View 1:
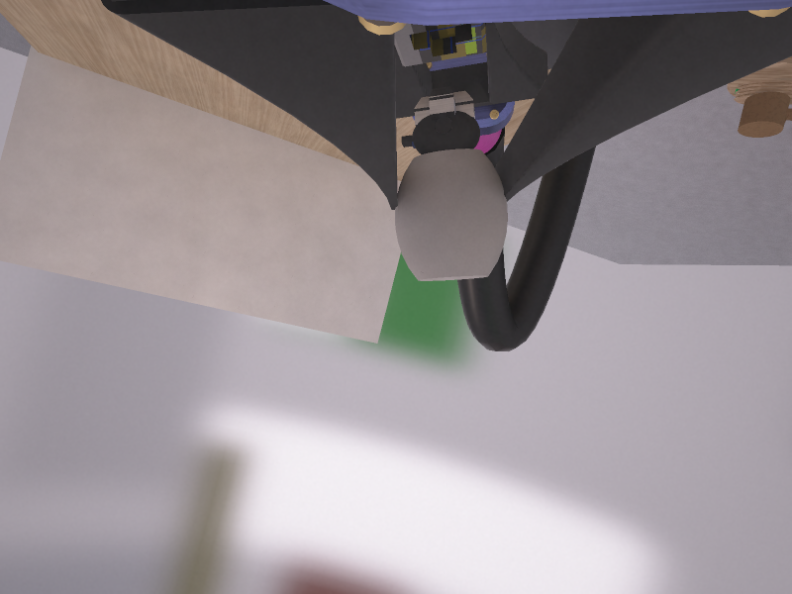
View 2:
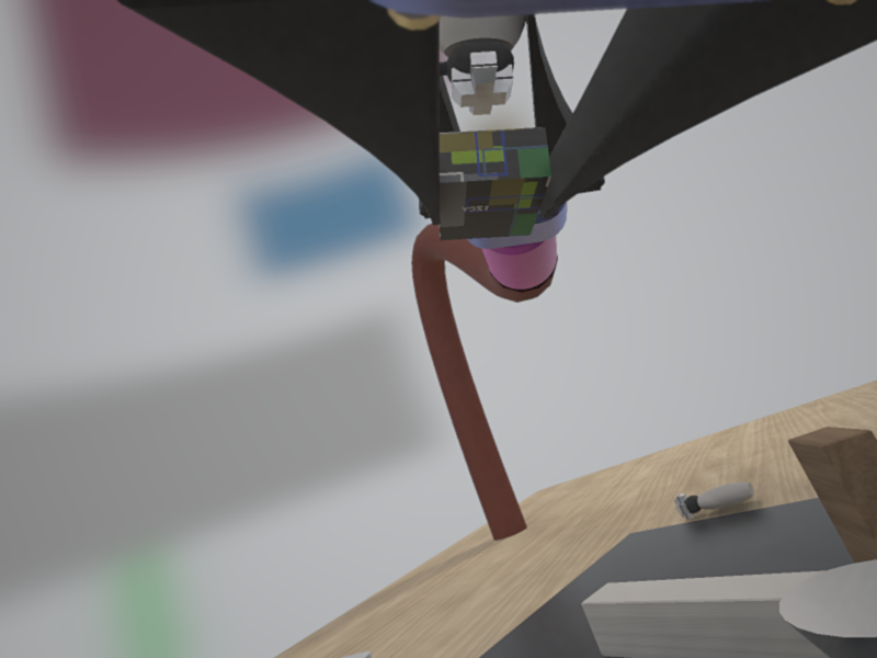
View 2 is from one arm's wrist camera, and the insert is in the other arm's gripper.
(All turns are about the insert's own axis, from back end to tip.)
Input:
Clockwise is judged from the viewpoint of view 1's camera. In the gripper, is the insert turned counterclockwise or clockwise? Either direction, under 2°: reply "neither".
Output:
counterclockwise
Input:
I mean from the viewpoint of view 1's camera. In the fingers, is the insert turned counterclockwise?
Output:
yes
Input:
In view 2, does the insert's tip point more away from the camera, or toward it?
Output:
toward
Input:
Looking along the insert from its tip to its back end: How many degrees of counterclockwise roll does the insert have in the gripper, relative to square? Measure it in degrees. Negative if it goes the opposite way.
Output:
-12.5
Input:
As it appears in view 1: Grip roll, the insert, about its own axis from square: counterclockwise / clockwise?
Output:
counterclockwise
